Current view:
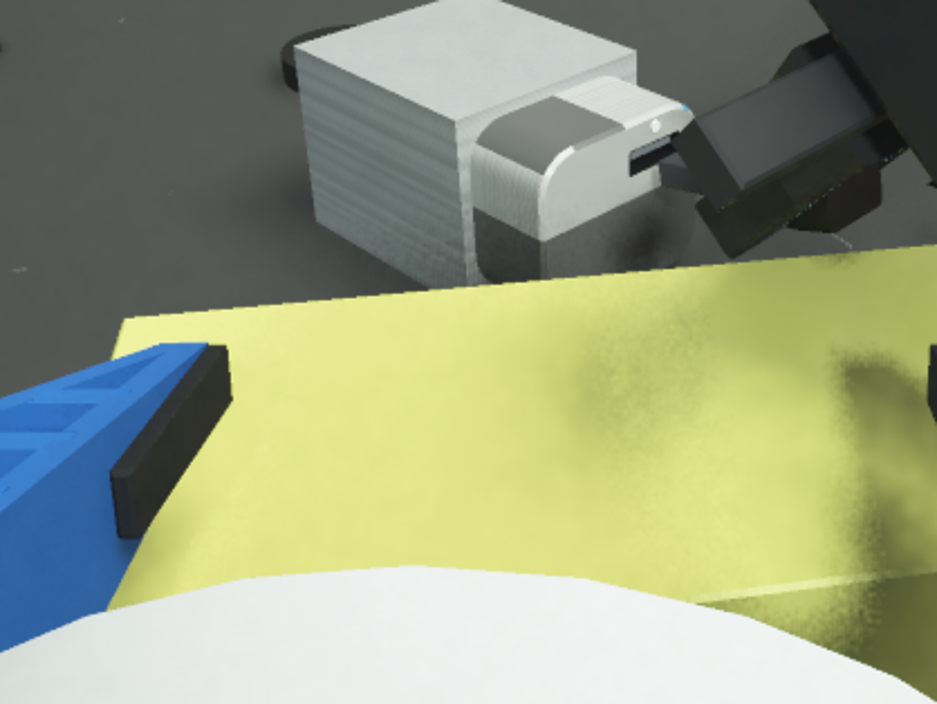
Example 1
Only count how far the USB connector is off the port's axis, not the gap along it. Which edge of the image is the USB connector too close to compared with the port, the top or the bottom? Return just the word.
top
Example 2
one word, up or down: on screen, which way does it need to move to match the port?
down
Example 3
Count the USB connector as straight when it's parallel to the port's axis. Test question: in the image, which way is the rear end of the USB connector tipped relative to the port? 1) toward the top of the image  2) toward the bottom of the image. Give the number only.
1
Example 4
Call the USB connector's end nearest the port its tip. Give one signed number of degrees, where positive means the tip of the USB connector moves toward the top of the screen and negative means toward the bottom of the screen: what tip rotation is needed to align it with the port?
8
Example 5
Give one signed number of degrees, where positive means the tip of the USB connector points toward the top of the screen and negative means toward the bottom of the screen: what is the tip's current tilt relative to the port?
-8
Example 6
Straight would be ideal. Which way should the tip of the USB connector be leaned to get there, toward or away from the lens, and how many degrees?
Toward the lens, 6°
